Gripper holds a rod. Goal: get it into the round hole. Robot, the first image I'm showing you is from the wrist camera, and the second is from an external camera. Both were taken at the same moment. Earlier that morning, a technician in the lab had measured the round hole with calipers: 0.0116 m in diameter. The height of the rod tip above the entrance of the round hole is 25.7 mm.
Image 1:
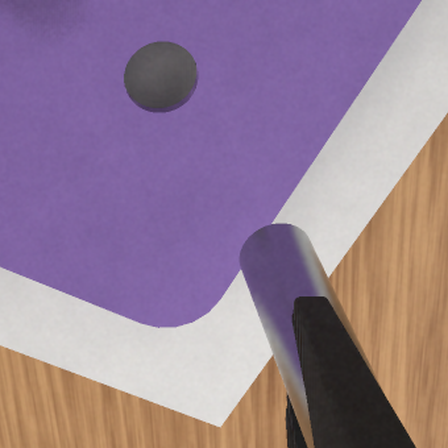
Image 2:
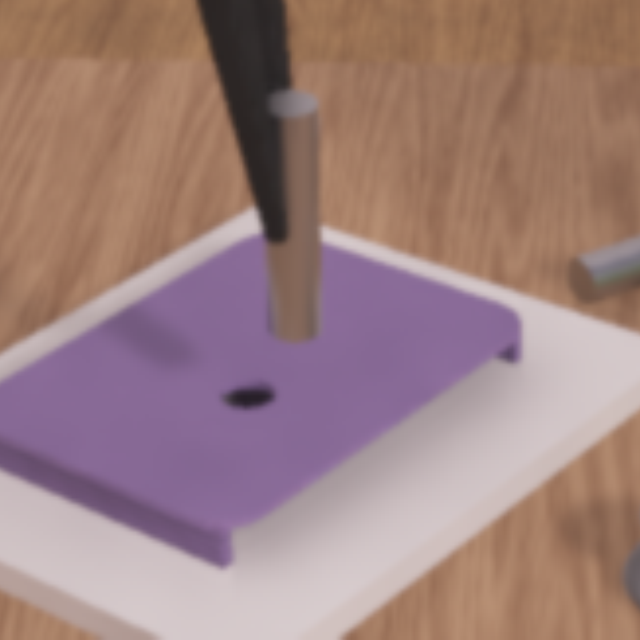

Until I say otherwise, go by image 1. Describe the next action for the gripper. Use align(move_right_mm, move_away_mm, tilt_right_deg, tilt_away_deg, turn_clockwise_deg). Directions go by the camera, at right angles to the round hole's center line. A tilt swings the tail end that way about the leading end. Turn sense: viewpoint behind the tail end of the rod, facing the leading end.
align(-6.9, -21.2, -1, -3, 0)
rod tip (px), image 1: [275, 255]
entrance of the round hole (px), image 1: [161, 77]
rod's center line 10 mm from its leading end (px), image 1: [292, 294]
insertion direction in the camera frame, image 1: [-0.12, -0.56, 0.82]
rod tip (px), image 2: [294, 327]
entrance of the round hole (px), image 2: [247, 394]
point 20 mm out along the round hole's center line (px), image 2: [243, 306]
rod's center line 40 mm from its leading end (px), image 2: [291, 145]
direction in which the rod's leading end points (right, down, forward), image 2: [0.03, 0.95, 0.32]
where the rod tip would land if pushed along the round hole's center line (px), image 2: [300, 443]
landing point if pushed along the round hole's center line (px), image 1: [243, 176]
